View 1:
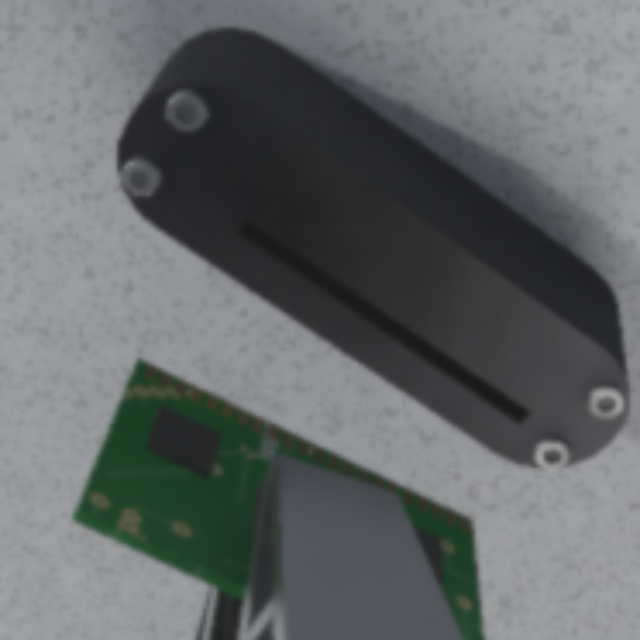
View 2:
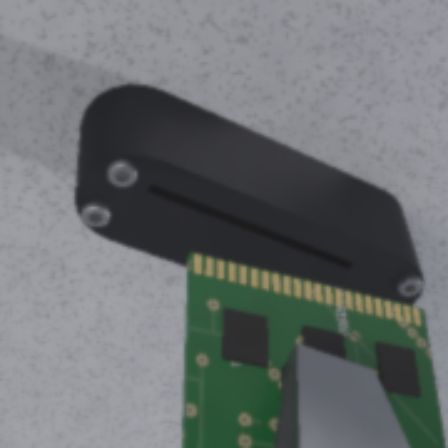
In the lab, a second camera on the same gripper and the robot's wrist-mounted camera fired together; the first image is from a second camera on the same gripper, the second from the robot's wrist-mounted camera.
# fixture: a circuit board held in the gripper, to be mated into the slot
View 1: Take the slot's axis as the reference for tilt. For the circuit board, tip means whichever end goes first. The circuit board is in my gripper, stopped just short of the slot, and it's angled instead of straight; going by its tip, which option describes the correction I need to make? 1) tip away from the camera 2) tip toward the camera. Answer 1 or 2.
2
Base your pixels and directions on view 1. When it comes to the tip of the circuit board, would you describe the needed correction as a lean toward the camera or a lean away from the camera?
Toward
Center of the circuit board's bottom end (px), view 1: (306, 445)
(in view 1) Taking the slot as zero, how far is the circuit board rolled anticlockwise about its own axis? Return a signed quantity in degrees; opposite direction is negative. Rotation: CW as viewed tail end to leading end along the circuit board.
8
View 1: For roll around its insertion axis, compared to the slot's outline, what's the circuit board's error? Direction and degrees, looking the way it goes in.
Counterclockwise 8°
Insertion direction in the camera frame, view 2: [-0.13, -0.71, 0.69]
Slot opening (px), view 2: (257, 230)
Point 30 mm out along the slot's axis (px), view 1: (366, 466)
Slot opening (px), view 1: (389, 326)
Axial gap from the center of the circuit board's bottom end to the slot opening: 0.0199 m
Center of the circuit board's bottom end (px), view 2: (312, 284)
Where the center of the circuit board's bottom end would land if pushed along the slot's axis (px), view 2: (298, 206)
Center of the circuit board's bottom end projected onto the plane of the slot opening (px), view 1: (326, 356)
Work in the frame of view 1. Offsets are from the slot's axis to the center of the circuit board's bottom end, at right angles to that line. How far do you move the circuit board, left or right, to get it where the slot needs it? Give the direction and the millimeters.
7.2 mm right
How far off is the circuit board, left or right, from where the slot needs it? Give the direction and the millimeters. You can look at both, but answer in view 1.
7.2 mm left
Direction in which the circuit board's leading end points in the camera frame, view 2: [-0.05, -0.81, 0.59]
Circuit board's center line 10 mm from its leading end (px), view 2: (315, 333)
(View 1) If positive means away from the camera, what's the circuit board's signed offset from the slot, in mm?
+6.3 mm
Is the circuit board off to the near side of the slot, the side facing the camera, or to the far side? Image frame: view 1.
far
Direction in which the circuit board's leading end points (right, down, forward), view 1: [0.07, -0.39, 0.92]
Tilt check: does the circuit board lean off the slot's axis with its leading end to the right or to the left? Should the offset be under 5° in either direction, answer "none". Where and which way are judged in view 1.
none
